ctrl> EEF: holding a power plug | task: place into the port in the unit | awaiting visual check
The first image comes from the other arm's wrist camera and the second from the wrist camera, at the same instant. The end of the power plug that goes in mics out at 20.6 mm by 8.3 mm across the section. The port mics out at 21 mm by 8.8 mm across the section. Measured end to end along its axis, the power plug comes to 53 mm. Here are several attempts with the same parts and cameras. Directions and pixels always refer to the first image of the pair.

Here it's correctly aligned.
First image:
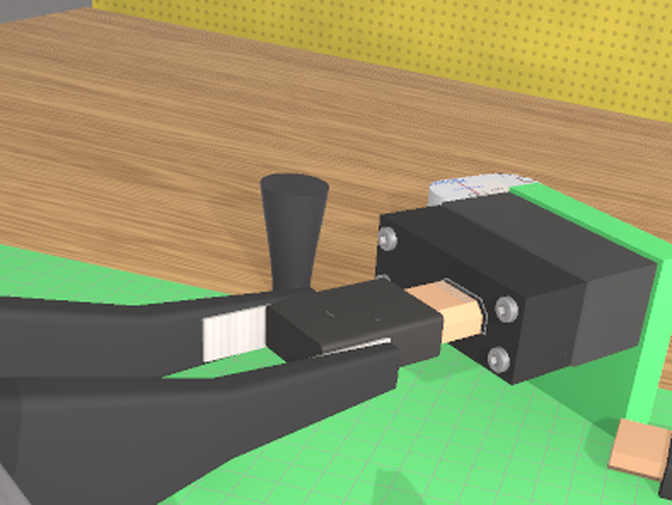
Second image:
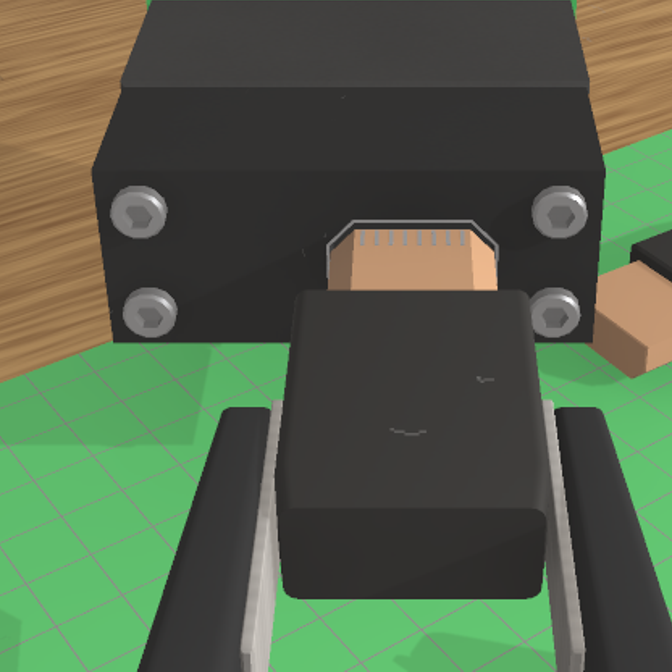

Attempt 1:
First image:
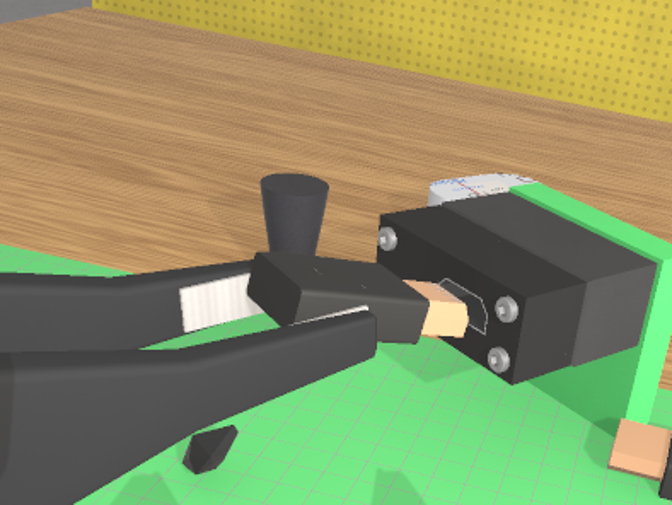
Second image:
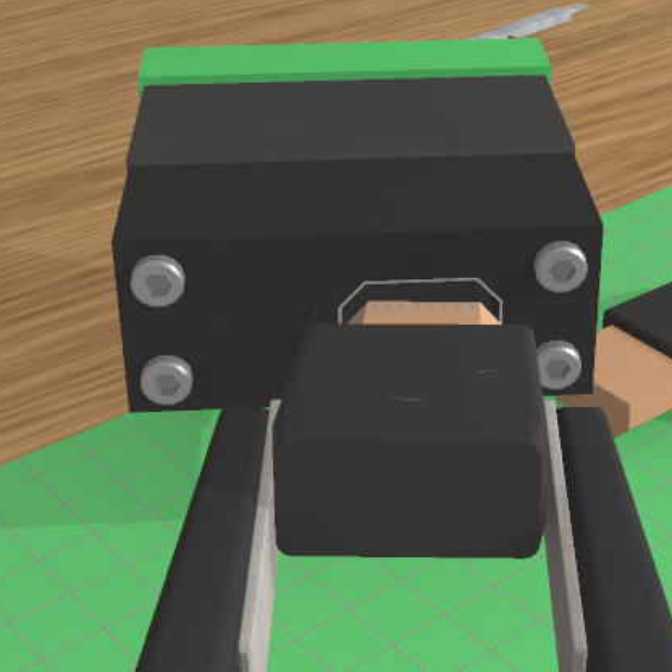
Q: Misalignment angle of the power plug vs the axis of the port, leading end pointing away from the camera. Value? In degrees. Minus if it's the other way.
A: 2
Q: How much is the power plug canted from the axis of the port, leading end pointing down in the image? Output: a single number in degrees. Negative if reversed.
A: 15
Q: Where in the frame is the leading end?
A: (446, 307)
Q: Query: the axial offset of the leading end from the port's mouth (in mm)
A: 5.2 mm

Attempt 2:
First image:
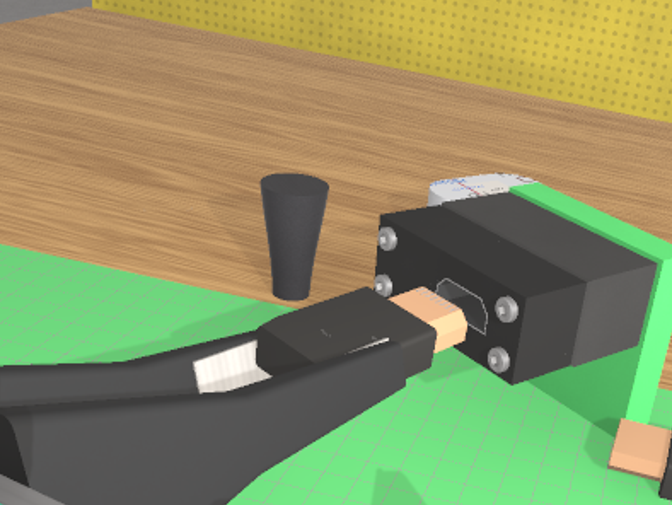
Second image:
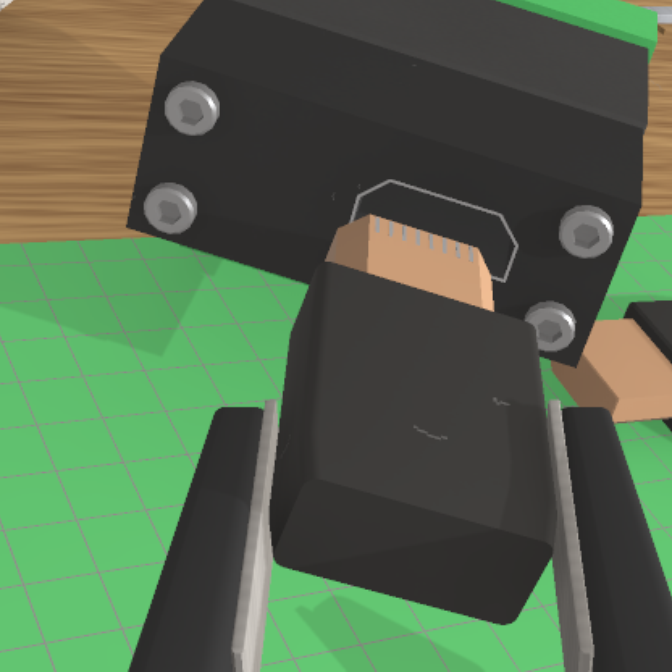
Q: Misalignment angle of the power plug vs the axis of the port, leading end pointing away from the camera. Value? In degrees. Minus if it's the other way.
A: 7
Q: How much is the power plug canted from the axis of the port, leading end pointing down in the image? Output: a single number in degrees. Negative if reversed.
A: -5
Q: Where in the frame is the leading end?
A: (439, 310)
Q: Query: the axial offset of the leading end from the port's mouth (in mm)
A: 6.0 mm
